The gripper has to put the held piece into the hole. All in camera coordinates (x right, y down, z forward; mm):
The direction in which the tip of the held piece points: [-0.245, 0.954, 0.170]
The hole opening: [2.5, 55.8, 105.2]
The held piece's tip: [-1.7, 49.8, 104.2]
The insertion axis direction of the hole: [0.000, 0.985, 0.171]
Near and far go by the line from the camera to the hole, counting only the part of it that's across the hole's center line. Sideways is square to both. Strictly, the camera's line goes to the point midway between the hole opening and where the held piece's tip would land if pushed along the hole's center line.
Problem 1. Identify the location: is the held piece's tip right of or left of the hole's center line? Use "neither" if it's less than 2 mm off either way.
left
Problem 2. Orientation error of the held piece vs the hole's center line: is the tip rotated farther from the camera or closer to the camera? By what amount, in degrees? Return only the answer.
0 degrees
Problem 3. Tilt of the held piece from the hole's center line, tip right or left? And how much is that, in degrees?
14 degrees left
